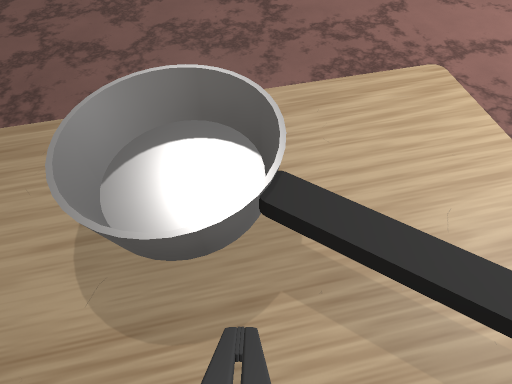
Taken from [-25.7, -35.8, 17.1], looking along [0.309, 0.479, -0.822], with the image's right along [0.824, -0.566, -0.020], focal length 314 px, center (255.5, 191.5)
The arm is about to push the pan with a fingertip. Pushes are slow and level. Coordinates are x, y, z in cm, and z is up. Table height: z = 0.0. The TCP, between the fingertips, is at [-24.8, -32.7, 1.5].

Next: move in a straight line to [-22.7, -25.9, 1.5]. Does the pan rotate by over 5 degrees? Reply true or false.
false

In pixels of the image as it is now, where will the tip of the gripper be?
[208, 206]
